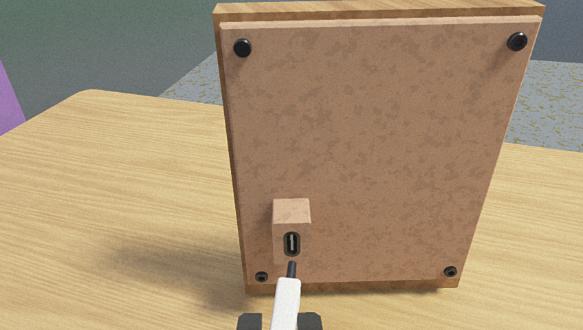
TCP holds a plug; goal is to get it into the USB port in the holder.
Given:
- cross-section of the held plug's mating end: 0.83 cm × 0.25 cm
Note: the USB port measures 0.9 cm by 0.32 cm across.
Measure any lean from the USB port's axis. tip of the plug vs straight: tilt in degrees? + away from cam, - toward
-10°
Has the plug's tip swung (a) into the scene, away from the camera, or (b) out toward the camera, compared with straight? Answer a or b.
b
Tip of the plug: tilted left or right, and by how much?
Right by 9°
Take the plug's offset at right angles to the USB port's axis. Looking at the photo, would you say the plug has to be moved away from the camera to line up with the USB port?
No
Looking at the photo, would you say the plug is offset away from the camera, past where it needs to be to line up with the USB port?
Yes
